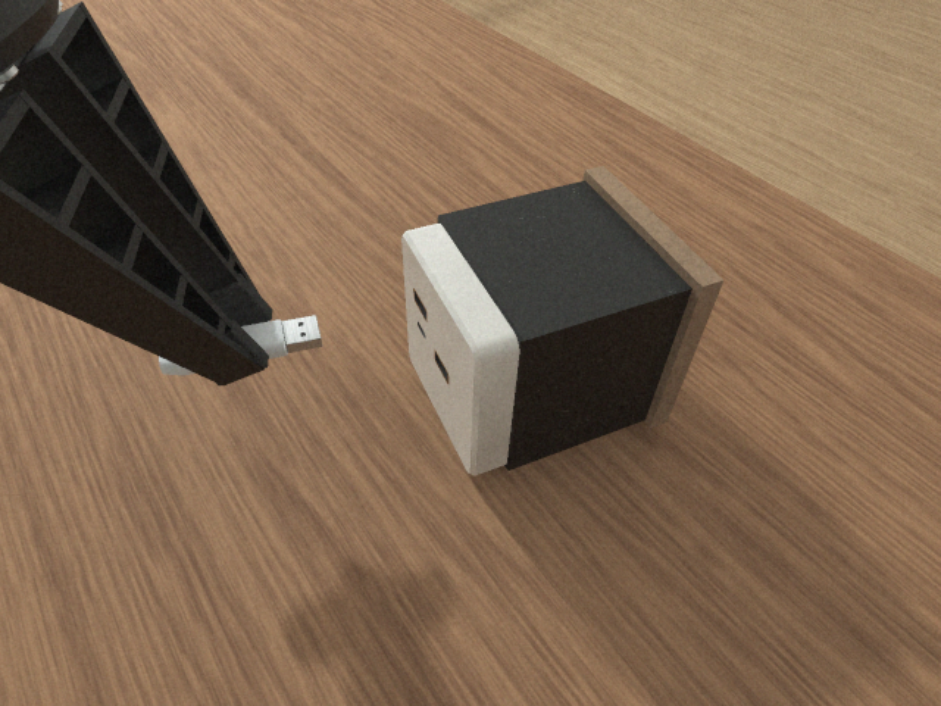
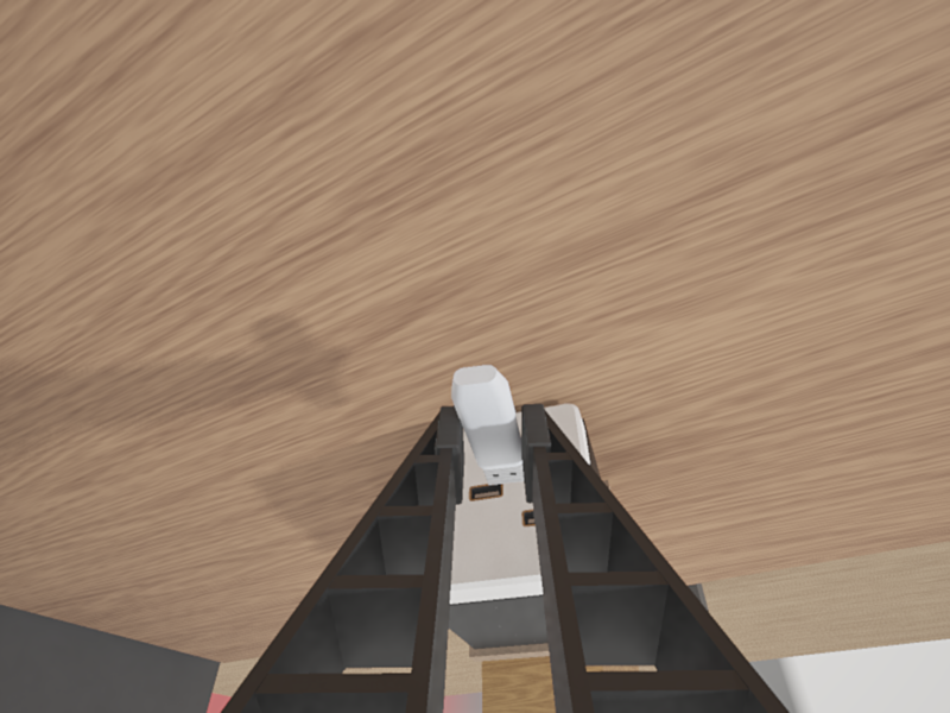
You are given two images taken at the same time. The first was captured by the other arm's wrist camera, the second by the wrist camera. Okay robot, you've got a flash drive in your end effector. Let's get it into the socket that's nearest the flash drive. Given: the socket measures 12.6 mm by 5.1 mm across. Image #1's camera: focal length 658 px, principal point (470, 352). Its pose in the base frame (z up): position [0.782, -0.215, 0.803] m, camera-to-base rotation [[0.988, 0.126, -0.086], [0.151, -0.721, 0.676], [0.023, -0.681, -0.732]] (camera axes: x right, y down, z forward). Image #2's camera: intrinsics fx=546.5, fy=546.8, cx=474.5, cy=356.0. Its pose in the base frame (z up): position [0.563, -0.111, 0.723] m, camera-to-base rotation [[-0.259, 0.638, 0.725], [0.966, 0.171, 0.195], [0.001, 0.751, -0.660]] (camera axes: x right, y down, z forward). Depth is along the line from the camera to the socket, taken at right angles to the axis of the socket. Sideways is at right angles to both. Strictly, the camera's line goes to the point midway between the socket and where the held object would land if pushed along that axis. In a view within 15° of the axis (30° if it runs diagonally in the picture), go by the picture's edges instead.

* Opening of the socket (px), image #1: (420, 305)
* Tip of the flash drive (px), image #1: (319, 330)
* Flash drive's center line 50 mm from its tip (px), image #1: (168, 359)
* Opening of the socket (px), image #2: (540, 516)
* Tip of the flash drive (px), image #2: (507, 476)
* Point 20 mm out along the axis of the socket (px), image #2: (528, 491)
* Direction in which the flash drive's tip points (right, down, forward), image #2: [0.19, 0.64, 0.75]
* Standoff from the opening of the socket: 38.7 mm
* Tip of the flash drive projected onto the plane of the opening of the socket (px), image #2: (534, 526)
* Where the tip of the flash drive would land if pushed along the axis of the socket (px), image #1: (422, 302)
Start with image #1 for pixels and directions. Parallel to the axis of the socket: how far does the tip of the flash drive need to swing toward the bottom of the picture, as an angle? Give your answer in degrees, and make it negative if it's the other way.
-5
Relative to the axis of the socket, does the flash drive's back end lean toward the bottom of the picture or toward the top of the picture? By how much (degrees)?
Up, 5°
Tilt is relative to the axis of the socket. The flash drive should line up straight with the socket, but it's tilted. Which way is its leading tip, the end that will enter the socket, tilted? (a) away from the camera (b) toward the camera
b
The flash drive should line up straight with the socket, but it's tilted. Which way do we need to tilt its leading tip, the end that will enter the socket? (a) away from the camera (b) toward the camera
a
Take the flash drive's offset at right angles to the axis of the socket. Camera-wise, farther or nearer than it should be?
Nearer
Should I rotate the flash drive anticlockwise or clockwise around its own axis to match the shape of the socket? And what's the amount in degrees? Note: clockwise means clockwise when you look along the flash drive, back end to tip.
0°
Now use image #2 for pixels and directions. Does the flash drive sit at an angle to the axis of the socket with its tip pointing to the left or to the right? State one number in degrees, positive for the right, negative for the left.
-6
